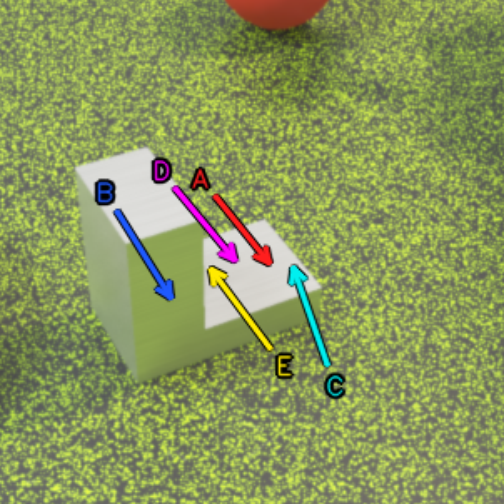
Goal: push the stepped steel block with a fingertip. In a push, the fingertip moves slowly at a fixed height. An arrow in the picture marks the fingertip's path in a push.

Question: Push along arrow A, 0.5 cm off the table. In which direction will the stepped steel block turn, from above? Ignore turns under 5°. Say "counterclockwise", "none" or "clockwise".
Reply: clockwise
